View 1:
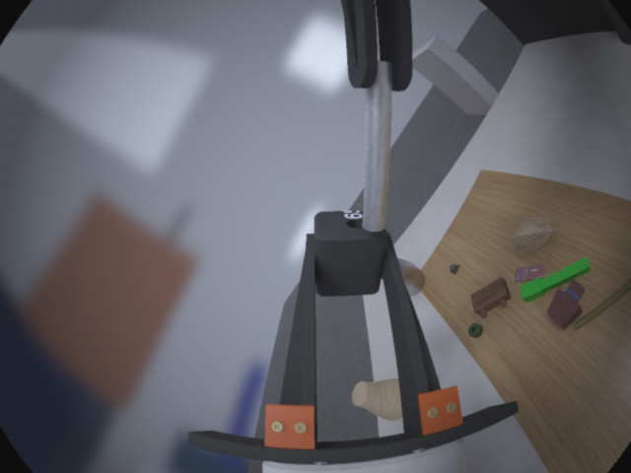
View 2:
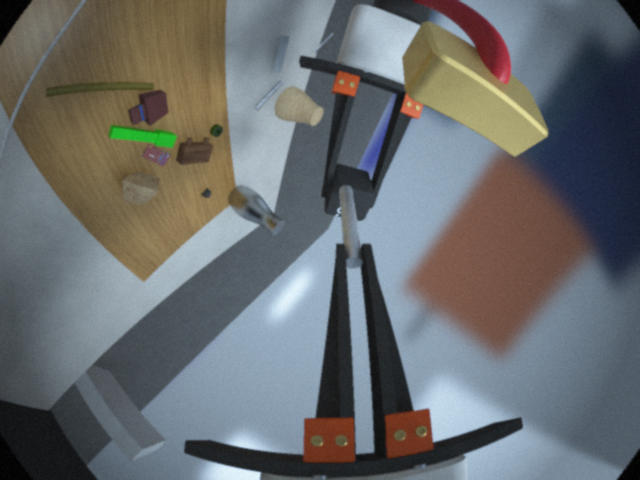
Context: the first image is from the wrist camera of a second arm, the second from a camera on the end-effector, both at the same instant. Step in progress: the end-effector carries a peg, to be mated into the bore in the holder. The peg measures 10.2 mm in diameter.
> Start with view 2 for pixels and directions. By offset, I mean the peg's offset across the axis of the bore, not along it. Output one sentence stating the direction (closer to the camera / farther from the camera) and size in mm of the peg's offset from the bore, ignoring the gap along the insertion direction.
The peg is 15.6 mm closer to the camera.
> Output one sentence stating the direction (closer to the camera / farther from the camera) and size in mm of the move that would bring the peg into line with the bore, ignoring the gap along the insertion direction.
Move it 15.6 mm farther from the camera.
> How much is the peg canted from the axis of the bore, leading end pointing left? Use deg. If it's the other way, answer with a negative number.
1
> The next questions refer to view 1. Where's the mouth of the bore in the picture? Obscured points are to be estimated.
(356, 223)
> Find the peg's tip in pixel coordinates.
(373, 226)
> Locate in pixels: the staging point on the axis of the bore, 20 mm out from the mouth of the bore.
(358, 187)
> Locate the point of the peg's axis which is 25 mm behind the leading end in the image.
(376, 173)
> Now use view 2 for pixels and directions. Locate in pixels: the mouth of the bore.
(346, 202)
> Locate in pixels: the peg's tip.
(345, 190)
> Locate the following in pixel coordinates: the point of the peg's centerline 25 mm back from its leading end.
(348, 211)
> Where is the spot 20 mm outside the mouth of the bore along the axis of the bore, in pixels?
(347, 218)
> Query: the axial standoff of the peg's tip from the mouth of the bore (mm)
6.1 mm
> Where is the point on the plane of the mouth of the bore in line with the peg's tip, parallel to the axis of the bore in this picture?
(345, 186)
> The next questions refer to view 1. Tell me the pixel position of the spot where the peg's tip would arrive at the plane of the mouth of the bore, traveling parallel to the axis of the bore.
(372, 237)
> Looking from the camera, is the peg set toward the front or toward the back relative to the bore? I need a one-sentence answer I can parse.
It is set toward the front.
